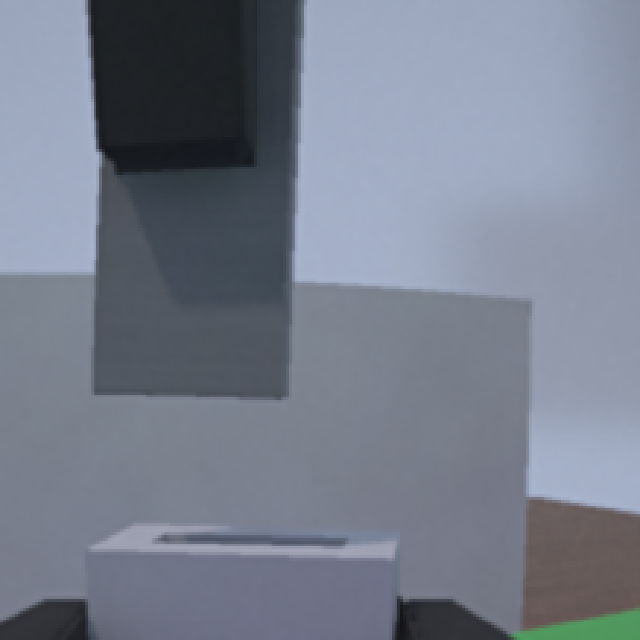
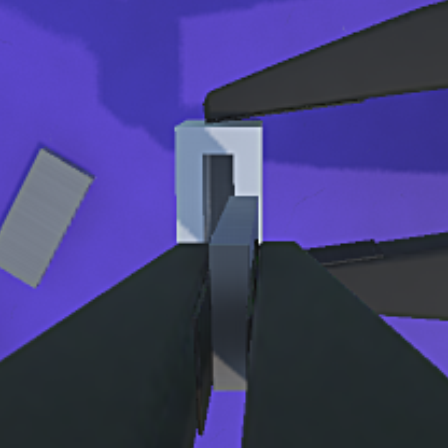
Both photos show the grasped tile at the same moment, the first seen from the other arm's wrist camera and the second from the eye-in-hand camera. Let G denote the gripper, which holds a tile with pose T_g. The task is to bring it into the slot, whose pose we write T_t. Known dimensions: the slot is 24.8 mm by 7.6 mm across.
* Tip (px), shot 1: (190, 395)
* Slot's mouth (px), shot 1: (250, 539)
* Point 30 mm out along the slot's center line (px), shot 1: (249, 305)
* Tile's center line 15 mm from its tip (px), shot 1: (194, 272)
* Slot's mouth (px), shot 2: (218, 205)
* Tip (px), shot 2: (244, 248)
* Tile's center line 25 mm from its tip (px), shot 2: (239, 277)
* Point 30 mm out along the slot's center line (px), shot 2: (207, 233)
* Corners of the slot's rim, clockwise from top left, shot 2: (202, 154), (234, 154), (234, 255), (203, 254)
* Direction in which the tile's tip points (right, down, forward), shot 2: [0.00, -0.16, 0.99]
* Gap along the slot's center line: 18.7 mm
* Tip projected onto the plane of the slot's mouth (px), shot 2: (247, 229)
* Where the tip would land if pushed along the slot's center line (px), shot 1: (192, 548)
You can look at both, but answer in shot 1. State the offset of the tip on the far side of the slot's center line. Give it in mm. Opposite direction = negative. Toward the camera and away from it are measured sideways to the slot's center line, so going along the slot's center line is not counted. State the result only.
-5.6
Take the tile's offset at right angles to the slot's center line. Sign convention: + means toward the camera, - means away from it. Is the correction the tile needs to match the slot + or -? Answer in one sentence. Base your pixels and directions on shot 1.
The correction is -.
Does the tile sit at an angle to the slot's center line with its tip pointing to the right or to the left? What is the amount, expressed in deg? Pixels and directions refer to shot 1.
2 deg left
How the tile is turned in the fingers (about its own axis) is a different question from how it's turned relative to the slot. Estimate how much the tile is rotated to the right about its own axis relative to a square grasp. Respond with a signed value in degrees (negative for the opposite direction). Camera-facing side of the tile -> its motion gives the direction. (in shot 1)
0
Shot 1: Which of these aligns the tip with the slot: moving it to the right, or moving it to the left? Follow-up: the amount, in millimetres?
7.4 mm right
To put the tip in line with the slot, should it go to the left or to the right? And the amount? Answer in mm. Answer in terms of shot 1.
7.4 mm right
